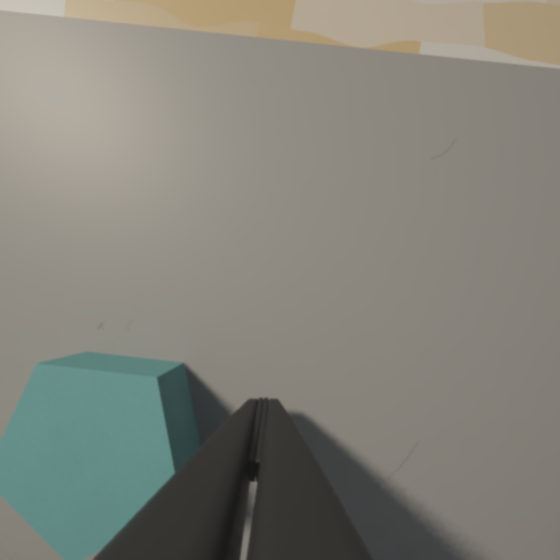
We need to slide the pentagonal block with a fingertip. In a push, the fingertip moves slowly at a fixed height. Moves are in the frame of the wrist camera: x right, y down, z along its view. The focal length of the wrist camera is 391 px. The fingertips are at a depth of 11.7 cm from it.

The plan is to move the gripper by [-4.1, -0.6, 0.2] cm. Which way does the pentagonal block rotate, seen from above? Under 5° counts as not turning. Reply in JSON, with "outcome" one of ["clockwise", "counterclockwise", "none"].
{"outcome": "counterclockwise"}

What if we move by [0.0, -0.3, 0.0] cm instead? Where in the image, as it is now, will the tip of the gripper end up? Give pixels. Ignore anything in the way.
[263, 397]

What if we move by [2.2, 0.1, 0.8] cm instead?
[333, 400]
